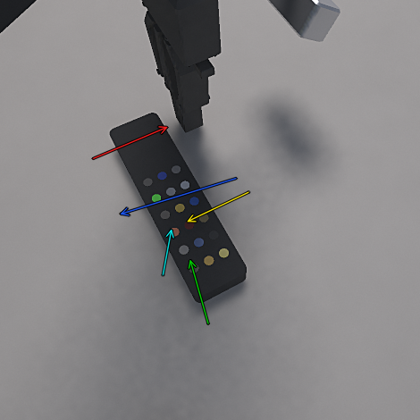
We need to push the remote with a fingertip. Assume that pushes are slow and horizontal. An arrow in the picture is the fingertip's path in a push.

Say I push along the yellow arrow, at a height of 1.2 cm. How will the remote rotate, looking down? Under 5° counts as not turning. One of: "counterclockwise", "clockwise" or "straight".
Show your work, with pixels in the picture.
The push goes from [248, 192] to [188, 221].
In the picture, it goes mostly left.
The center of mass is at [174, 201].
The push's line passes below the center of mass.
Pushing left, below the center of mass, turns it clockwise.
Answer: clockwise
